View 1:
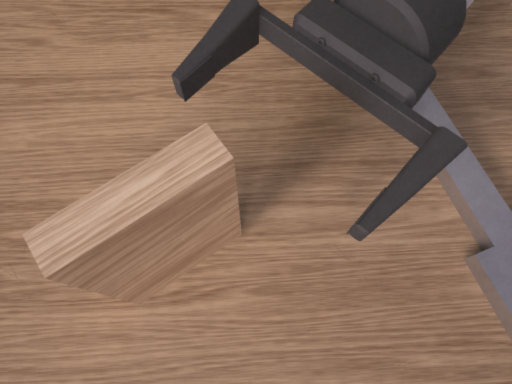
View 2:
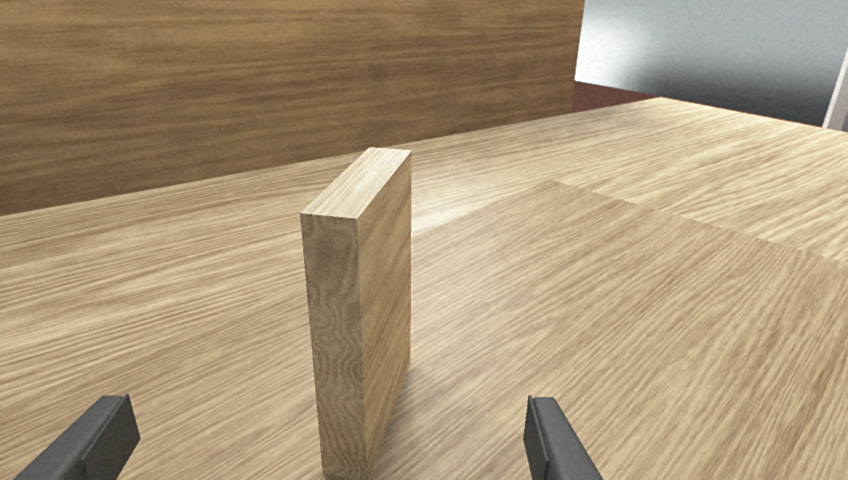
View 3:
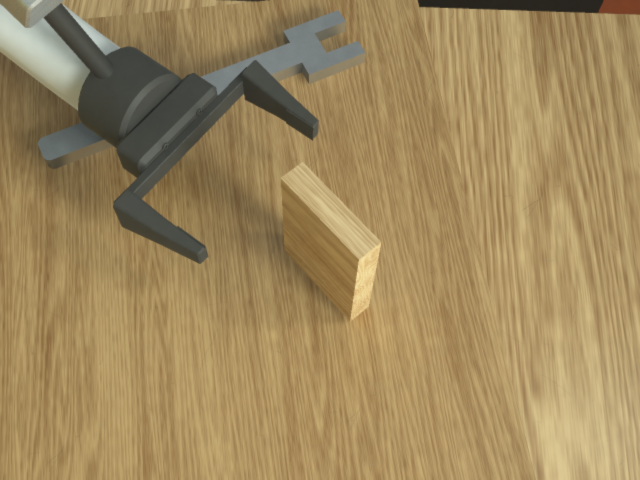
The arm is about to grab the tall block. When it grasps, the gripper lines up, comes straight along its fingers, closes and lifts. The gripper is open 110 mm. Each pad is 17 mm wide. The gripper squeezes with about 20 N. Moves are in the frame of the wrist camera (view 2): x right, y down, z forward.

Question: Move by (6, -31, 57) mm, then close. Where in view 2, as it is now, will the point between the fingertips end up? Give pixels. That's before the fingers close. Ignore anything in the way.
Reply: (372, 289)

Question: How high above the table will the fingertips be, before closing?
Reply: 55 mm

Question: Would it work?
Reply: Yes.
